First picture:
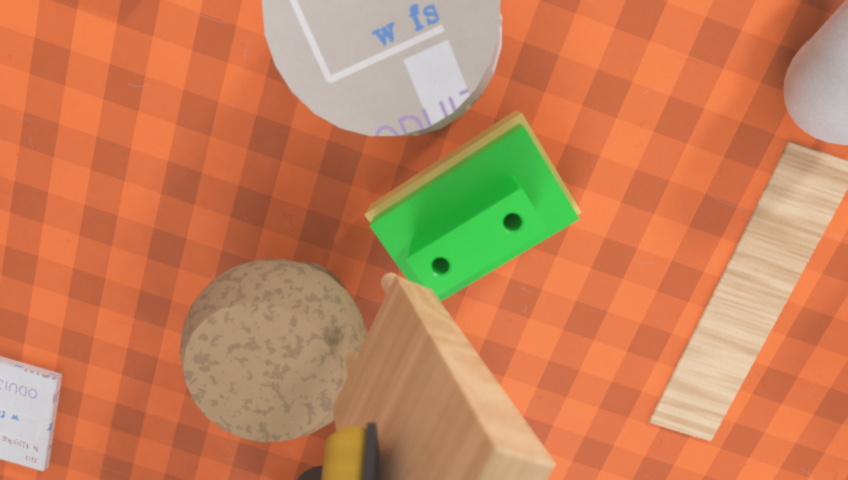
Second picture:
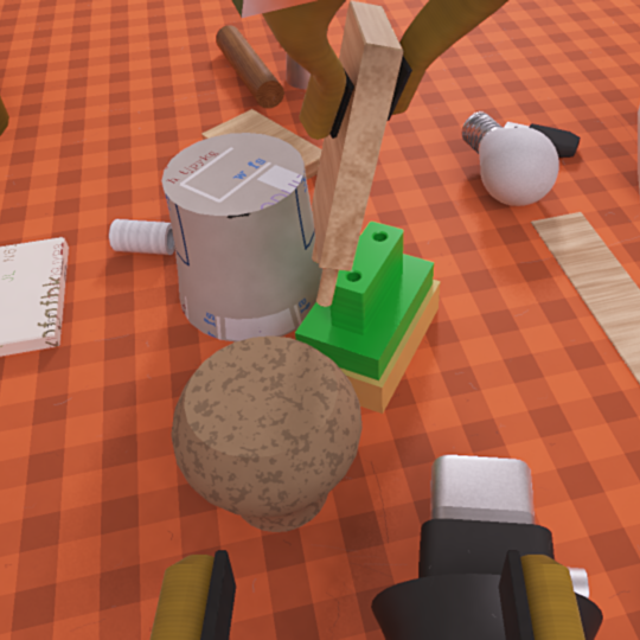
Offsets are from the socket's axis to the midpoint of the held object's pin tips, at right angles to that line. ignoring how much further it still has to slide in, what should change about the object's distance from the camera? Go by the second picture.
make it farther
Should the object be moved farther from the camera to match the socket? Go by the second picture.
Yes
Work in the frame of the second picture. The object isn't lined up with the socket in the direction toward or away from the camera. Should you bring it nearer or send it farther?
Farther
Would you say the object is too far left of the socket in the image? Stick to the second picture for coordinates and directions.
Yes
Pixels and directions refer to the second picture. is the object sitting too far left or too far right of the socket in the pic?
too far left
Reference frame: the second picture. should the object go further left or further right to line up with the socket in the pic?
further right
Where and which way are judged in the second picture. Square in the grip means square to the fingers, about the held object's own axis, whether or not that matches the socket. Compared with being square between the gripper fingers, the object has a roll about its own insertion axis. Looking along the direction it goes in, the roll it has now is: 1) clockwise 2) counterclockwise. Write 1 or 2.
1
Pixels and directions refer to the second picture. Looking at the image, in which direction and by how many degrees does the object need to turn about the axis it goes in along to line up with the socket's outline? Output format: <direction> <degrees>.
clockwise 31
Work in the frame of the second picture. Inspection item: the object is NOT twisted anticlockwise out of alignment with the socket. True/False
False
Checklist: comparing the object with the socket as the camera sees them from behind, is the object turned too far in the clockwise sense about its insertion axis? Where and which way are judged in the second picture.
No
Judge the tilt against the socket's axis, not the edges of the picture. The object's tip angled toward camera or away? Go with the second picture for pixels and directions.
toward
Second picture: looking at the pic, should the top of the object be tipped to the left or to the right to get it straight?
left
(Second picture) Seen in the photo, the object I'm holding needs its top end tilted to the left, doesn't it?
Yes
